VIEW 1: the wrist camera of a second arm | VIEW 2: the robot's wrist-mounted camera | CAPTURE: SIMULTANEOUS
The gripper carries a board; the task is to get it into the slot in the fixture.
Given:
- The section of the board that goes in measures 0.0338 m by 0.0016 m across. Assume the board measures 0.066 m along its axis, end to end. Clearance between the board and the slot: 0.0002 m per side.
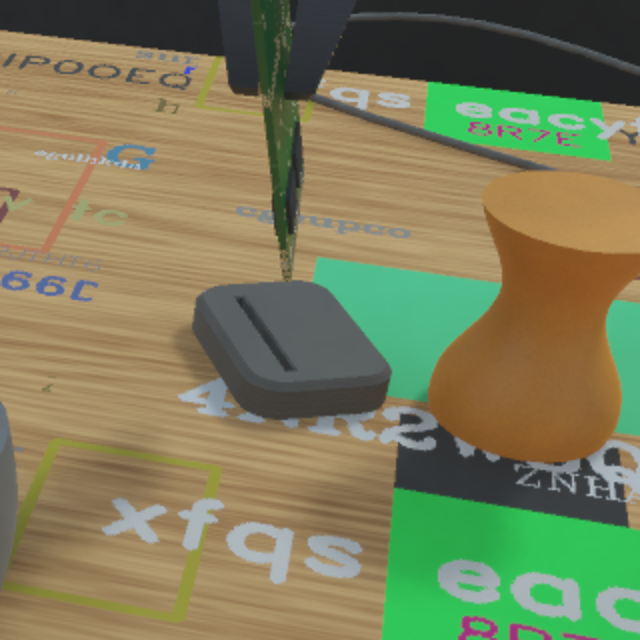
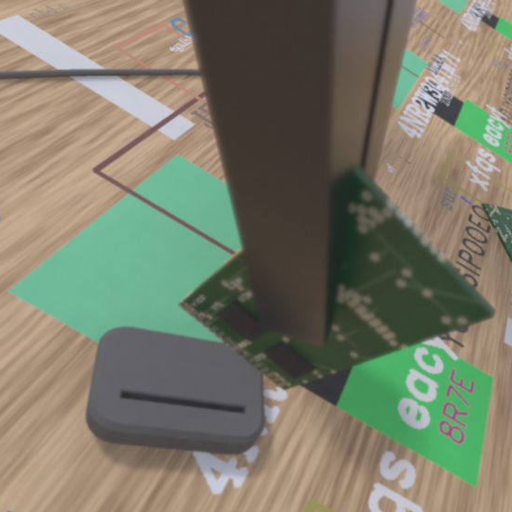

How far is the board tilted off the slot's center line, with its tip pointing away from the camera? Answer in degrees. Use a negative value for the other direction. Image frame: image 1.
+18
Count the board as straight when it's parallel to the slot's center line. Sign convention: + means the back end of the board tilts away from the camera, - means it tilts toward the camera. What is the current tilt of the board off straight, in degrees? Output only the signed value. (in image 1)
-18
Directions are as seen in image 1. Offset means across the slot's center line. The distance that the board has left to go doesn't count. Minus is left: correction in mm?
-2.5 mm
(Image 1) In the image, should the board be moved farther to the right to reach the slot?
No
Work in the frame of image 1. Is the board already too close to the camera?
Yes
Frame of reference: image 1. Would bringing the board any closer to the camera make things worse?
Yes
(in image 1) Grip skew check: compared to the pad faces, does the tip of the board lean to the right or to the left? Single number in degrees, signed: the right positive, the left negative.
+11
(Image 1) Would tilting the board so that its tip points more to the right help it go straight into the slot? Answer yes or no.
no
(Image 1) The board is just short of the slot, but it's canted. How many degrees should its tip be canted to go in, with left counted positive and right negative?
+12°
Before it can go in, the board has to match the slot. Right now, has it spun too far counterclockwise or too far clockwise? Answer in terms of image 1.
clockwise
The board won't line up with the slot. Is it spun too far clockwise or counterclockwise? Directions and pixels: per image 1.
It's spun 25° too far clockwise.
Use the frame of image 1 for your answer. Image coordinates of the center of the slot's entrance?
[264, 331]
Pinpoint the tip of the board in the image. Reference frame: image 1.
[294, 226]
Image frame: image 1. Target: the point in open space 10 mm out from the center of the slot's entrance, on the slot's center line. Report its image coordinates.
[271, 292]
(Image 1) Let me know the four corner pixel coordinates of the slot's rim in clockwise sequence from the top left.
[235, 296], [243, 296], [295, 369], [286, 370]
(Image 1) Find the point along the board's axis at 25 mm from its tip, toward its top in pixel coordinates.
[284, 129]
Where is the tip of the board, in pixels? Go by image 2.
[234, 347]
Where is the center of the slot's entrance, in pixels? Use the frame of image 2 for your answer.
[186, 402]
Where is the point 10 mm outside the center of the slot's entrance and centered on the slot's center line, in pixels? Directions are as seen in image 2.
[194, 383]
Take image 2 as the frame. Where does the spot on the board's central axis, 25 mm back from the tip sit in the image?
[286, 318]
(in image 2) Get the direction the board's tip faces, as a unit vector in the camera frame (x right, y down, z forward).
[-0.58, 0.23, 0.79]
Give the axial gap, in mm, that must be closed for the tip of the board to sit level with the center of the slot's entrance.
28.1 mm
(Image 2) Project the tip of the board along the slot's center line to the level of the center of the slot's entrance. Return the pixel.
[206, 404]
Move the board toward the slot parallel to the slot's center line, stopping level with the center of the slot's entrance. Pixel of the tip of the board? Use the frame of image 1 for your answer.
[273, 344]
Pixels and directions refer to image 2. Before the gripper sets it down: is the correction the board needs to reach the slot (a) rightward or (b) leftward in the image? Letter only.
b
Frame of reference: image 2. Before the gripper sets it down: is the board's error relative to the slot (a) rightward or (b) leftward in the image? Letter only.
a
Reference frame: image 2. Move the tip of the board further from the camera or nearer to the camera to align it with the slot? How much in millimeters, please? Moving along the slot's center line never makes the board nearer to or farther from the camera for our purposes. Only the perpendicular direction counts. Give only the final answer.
1.9 mm nearer
